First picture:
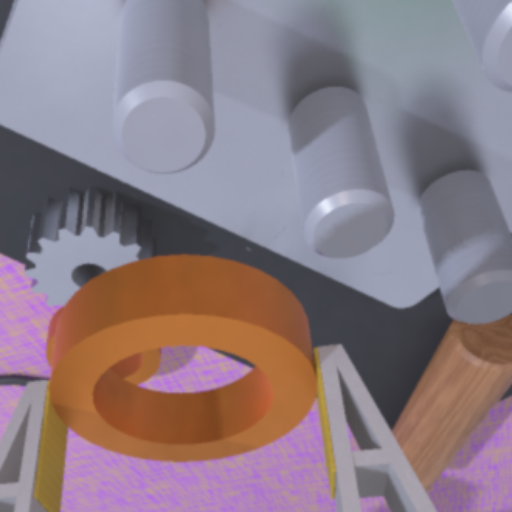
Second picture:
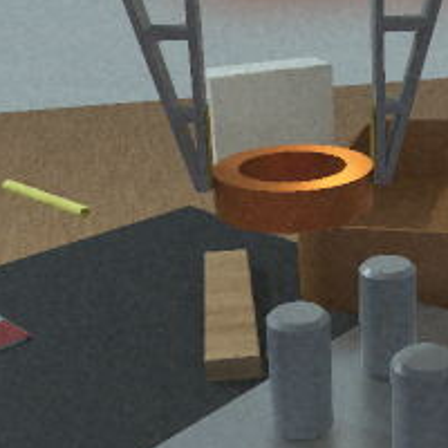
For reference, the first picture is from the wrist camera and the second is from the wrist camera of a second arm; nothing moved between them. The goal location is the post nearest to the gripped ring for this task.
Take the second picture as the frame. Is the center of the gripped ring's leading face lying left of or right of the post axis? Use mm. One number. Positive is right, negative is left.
+0.4
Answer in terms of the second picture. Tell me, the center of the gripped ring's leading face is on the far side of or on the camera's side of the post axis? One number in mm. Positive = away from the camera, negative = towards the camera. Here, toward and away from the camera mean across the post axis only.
-14.4
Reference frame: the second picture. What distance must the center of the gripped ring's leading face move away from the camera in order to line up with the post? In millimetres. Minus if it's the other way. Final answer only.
+14.4
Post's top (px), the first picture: (163, 136)
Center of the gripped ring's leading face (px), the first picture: (182, 345)
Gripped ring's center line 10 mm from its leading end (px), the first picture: (182, 391)
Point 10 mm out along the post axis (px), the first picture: (163, 169)
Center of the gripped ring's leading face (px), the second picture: (294, 205)
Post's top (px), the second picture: (297, 312)
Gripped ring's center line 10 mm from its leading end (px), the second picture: (292, 172)
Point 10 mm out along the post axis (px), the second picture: (296, 283)
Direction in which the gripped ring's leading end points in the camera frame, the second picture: [0.03, 0.95, 0.32]
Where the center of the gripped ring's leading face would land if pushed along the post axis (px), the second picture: (300, 333)
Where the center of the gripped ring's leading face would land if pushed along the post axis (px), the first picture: (180, 194)
